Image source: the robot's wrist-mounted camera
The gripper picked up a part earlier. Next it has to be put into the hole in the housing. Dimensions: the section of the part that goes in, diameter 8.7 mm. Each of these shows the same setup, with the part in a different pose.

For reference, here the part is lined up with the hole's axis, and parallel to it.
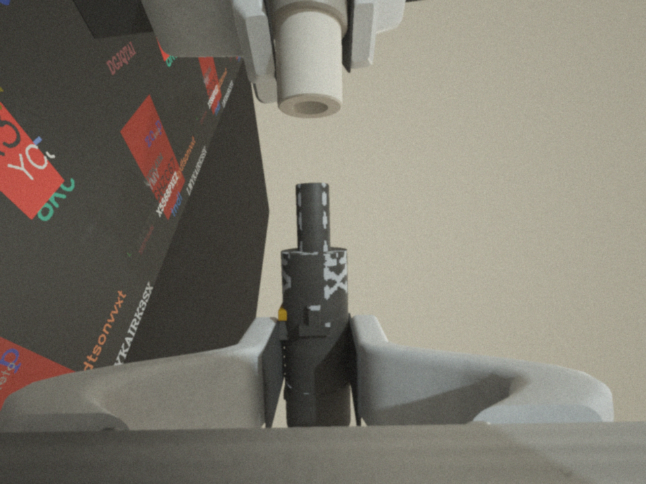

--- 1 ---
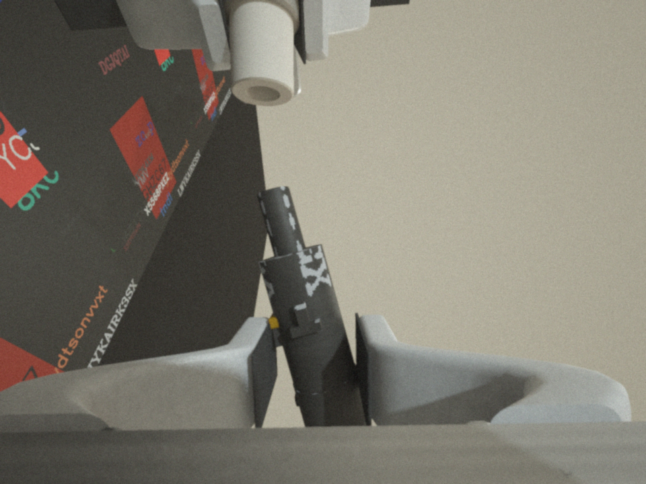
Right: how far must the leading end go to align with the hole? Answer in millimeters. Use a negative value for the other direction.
-2.3
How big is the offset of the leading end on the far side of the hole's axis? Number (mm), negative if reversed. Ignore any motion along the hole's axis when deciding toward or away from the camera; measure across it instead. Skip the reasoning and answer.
-2.0
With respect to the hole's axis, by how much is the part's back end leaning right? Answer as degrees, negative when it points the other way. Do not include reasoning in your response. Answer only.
15
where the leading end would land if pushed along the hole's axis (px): (271, 91)

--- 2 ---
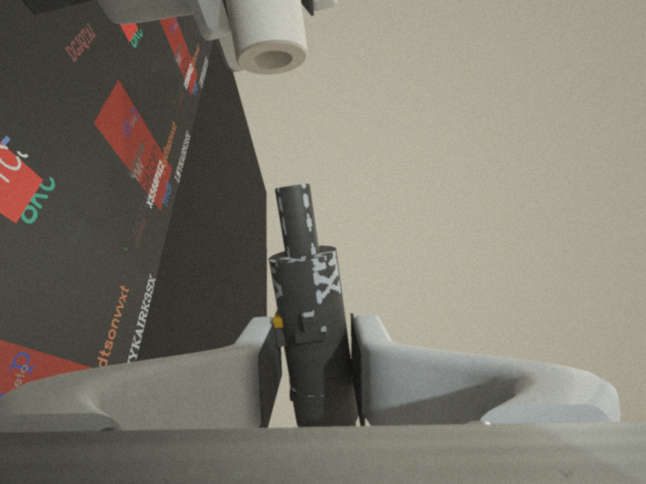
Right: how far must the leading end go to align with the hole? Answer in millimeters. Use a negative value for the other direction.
0.0
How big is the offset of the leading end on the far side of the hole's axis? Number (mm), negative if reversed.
0.1
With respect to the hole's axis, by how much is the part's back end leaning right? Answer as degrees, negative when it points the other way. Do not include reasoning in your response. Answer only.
0
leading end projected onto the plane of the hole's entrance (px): (272, 60)

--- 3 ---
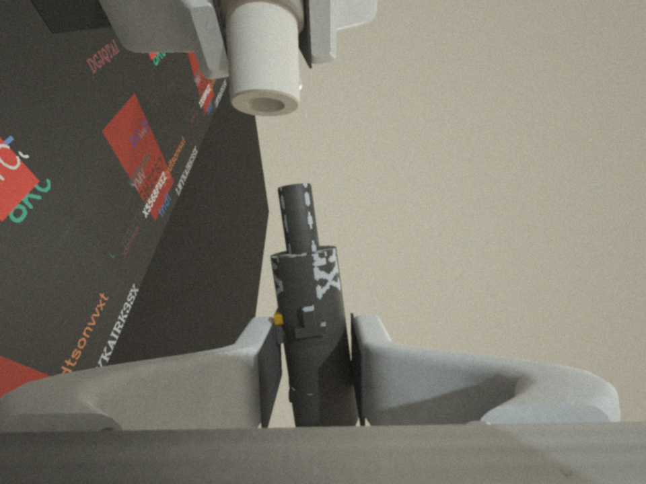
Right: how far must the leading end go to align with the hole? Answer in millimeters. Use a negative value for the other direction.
-6.2
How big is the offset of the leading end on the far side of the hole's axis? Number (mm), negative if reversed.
2.9
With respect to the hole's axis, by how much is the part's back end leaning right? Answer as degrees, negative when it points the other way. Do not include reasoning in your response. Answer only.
6
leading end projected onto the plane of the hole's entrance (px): (291, 110)

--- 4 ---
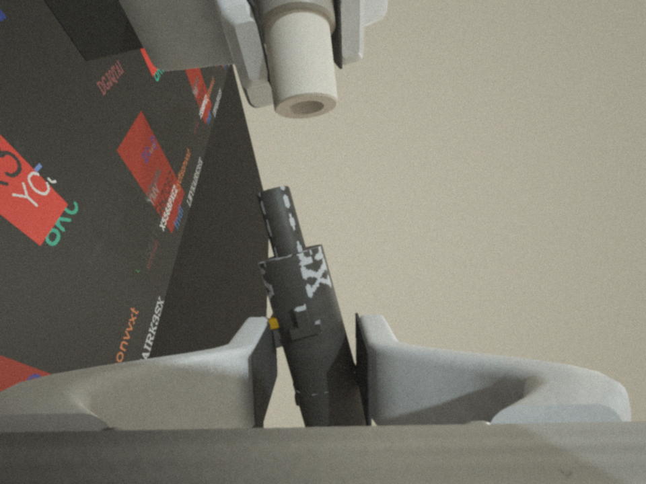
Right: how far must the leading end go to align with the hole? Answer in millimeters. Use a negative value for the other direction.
11.1
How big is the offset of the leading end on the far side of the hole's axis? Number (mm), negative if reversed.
1.0
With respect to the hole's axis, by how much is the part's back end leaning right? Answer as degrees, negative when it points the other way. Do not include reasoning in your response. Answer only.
8
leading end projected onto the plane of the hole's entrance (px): (262, 113)

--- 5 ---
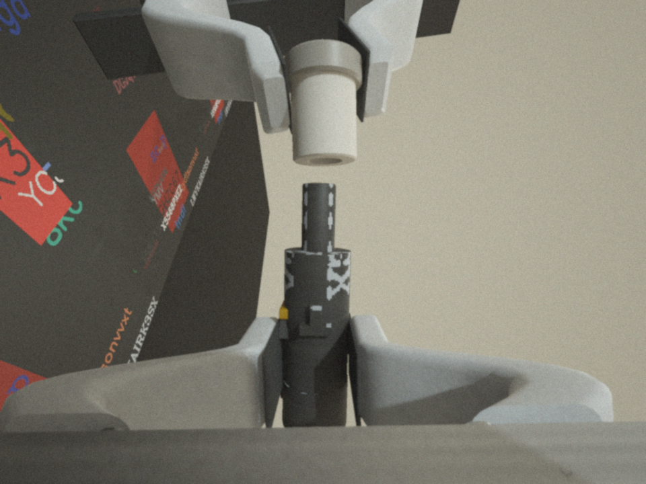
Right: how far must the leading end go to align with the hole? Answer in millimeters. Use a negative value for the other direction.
1.5
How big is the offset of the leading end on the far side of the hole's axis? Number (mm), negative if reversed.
0.0
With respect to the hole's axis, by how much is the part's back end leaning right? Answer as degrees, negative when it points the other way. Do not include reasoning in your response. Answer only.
-3
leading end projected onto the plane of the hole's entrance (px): (318, 161)

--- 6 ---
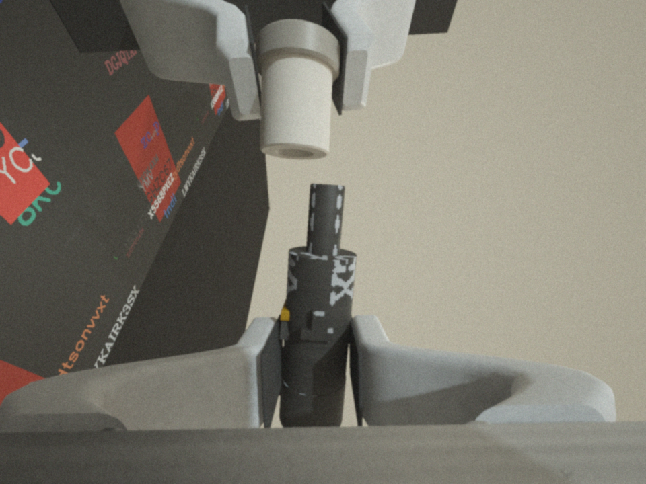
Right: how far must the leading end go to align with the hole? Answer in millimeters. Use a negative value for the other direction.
-8.2
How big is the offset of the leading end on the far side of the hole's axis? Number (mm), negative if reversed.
1.6
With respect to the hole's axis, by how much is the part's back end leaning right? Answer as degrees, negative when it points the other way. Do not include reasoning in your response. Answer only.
-1
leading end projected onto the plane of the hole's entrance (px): (328, 156)
